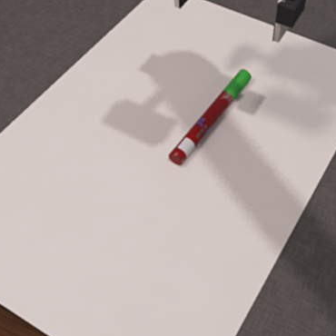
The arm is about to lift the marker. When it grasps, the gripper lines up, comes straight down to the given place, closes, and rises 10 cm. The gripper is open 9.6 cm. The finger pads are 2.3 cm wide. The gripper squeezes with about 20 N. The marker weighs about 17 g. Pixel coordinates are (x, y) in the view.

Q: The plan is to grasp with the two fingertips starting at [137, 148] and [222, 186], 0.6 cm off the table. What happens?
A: It's held firmly, and lifts cleanly.
